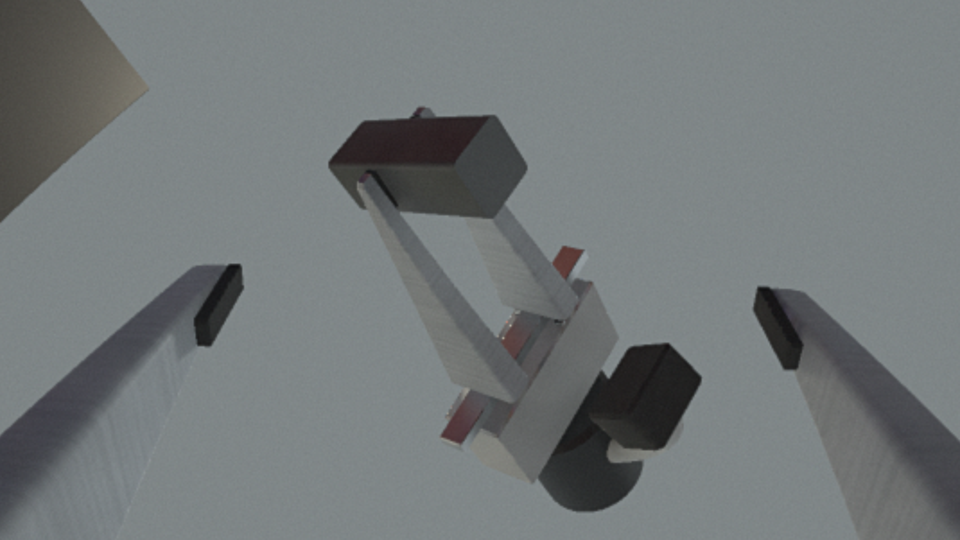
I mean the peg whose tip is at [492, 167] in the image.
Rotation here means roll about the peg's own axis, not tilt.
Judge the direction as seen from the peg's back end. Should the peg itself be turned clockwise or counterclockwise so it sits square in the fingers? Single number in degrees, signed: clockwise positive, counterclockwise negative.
0
